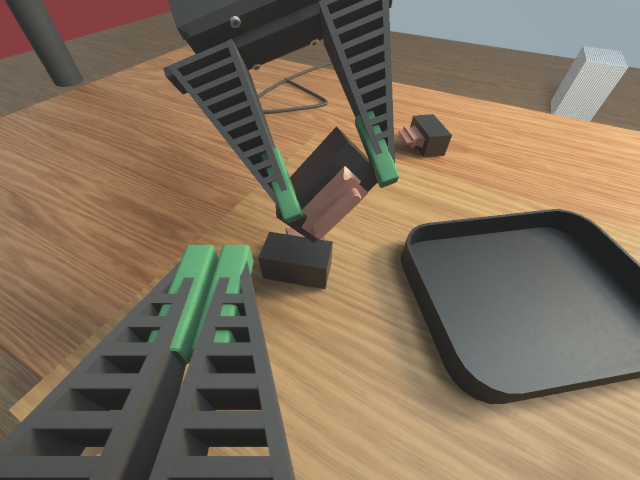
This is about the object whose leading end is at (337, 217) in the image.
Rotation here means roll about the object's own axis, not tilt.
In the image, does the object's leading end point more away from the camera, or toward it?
toward

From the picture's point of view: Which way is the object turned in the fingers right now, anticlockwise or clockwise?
anticlockwise

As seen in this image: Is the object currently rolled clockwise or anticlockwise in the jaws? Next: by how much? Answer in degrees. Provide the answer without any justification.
27° anticlockwise
